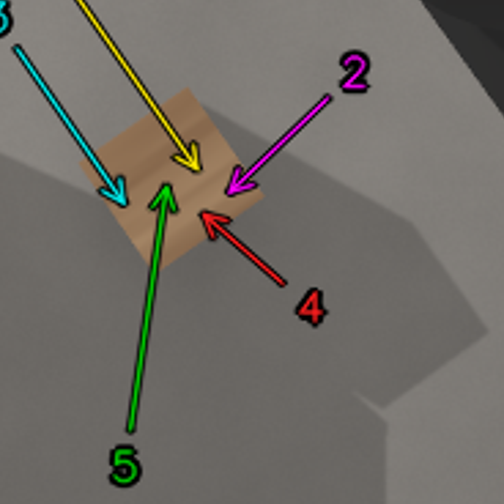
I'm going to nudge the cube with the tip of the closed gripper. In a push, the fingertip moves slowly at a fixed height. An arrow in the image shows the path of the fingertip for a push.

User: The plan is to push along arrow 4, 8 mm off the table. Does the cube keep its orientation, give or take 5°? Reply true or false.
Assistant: true
